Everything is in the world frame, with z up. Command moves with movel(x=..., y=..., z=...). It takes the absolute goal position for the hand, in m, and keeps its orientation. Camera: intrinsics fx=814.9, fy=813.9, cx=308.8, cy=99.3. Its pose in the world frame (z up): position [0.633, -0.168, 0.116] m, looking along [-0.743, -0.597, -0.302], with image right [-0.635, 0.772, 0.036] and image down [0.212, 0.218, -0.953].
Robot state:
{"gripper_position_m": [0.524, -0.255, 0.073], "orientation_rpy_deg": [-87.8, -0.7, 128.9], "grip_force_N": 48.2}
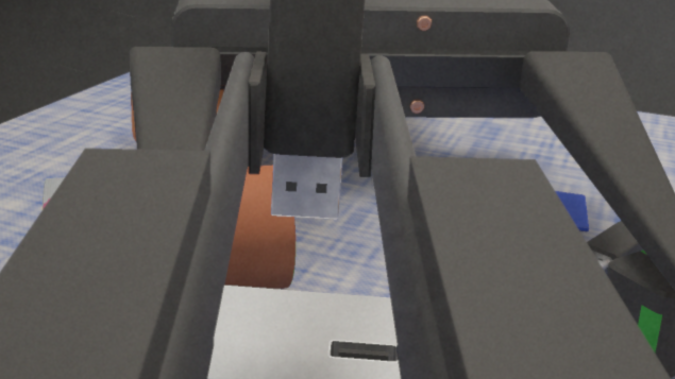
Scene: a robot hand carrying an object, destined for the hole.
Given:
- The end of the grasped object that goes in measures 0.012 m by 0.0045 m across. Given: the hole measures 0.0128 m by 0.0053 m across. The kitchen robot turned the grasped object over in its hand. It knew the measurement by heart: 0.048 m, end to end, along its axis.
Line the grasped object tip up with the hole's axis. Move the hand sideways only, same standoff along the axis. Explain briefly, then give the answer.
Now at [0.524, -0.255, 0.073]
Move by [-0.009, 0.009, 0.000]
x: 0.524 - 0.009 = 0.515
y: -0.255 + 0.009 = -0.246
z: 0.073 + 0.000 = 0.073
=> movel(x=0.515, y=-0.246, z=0.073)
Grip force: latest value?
48.2 N
